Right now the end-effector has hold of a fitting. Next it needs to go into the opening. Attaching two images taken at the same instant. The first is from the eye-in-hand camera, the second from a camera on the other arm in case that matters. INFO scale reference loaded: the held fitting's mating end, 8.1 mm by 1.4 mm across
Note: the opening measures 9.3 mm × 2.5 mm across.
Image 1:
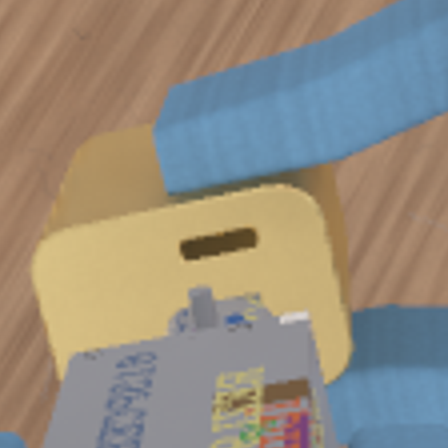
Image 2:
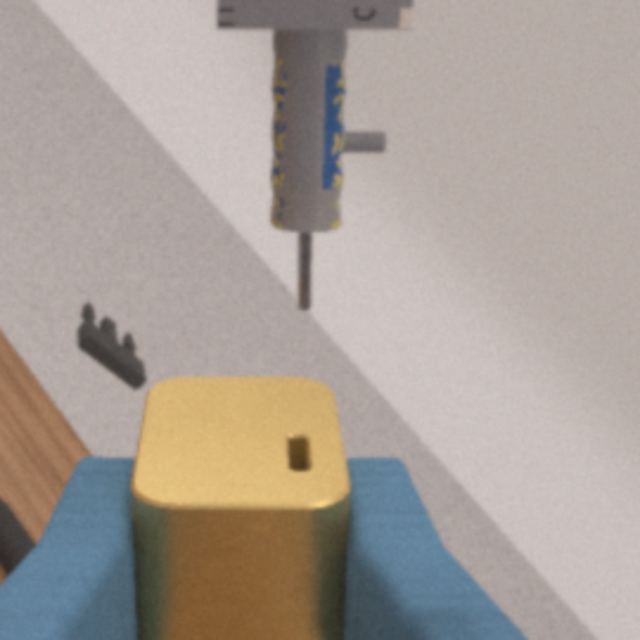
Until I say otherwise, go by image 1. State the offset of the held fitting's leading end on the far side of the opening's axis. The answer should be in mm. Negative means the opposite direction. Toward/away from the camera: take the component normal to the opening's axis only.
-0.7
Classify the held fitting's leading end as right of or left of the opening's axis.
Right
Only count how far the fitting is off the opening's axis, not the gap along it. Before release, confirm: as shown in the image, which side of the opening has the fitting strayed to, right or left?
Right
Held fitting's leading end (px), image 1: (225, 304)
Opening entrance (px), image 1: (218, 245)
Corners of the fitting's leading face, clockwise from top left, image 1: (189, 305), (259, 292), (262, 303), (191, 316)
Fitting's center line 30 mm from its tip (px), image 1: (212, 418)
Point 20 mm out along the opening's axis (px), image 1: (210, 305)
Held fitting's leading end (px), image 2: (303, 297)
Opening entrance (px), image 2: (298, 451)
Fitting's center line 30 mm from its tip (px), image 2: (309, 36)
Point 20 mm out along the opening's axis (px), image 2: (301, 301)
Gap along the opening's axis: 21.1 mm
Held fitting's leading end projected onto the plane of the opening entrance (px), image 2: (300, 458)
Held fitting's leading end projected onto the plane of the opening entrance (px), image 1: (232, 241)
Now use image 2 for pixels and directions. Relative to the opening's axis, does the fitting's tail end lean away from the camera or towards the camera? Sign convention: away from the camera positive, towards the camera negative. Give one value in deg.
0
